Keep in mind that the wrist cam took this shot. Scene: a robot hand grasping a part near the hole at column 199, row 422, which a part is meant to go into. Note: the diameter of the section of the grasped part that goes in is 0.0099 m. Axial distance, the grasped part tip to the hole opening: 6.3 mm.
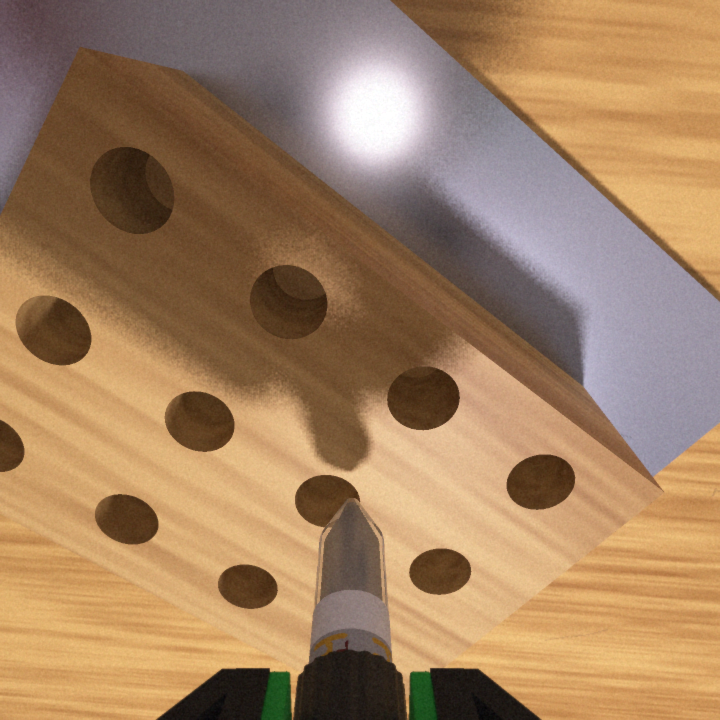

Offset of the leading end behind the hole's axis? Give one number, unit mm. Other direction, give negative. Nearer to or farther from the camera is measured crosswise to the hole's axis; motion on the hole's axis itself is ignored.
3.4
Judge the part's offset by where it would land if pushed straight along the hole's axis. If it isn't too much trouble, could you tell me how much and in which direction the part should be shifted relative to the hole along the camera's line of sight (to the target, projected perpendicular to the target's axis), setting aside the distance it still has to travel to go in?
3.4 mm toward the camera
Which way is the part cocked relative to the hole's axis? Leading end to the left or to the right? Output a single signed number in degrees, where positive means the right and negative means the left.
-2
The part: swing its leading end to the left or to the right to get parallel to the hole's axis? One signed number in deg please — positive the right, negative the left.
2
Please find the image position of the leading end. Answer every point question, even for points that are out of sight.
(352, 503)
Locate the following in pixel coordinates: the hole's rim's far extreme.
(193, 450)
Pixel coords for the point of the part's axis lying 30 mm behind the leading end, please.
(350, 671)
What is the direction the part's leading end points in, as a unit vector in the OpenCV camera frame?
[-0.01, -0.42, 0.91]
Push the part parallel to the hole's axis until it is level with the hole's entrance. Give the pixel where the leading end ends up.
(353, 480)
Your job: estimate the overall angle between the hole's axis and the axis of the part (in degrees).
2 degrees
